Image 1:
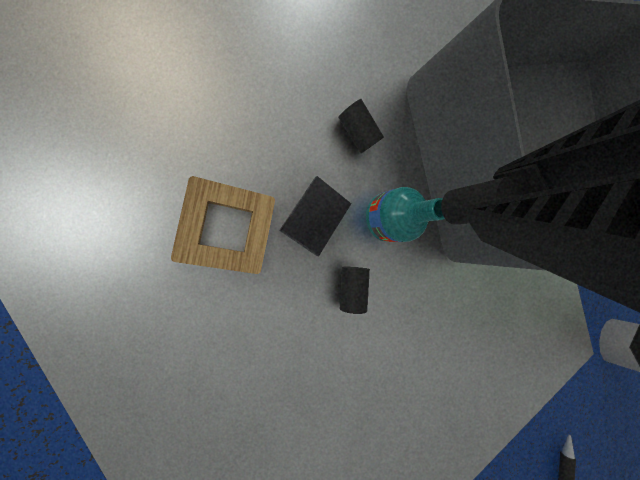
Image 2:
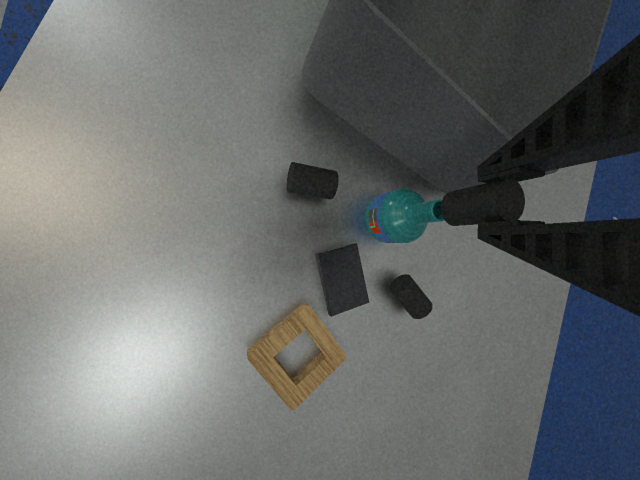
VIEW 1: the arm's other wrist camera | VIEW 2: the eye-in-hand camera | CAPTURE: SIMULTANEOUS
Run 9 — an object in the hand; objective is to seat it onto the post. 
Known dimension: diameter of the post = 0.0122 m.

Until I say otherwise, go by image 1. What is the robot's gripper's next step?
It's lined up and straight, so guide it straight on.
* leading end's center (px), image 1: [454, 207]
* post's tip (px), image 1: [441, 208]
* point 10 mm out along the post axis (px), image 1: [456, 206]
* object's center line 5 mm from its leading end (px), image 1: [462, 205]
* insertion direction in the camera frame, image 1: [-0.35, 0.00, 0.94]
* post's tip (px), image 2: [440, 210]
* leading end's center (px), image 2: [453, 208]
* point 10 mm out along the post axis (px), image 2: [456, 208]
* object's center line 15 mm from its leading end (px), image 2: [481, 204]
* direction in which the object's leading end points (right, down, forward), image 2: [-0.35, 0.00, 0.94]
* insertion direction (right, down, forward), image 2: [-0.35, 0.00, 0.94]
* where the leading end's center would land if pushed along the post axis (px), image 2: [440, 210]
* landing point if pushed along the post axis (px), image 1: [441, 209]
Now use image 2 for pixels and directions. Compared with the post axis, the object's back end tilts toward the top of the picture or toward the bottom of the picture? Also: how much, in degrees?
0°
